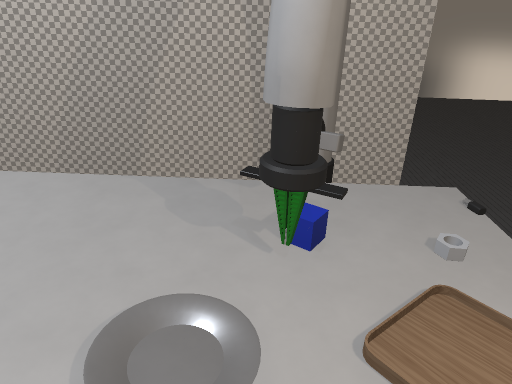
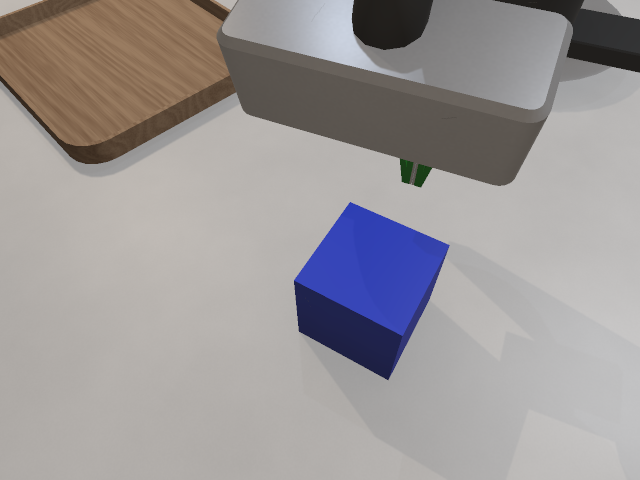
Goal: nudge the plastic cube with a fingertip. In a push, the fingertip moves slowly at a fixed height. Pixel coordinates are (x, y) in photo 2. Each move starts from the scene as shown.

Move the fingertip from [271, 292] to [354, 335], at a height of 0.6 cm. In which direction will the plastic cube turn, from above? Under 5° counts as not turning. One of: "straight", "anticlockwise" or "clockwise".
anticlockwise

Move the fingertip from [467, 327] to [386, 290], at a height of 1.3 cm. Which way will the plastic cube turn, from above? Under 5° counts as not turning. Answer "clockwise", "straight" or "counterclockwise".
counterclockwise

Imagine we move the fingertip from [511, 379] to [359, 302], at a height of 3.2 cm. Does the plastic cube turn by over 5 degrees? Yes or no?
Yes

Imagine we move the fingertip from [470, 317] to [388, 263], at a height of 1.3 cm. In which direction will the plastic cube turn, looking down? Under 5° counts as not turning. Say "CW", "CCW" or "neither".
CCW

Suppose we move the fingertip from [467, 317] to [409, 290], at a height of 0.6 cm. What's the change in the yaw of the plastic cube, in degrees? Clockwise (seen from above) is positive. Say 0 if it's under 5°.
-25

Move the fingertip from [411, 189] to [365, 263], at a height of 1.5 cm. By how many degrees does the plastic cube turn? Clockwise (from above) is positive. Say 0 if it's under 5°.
-9

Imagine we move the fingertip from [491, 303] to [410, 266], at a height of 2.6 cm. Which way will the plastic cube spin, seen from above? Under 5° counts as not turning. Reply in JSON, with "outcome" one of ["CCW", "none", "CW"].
{"outcome": "CCW"}
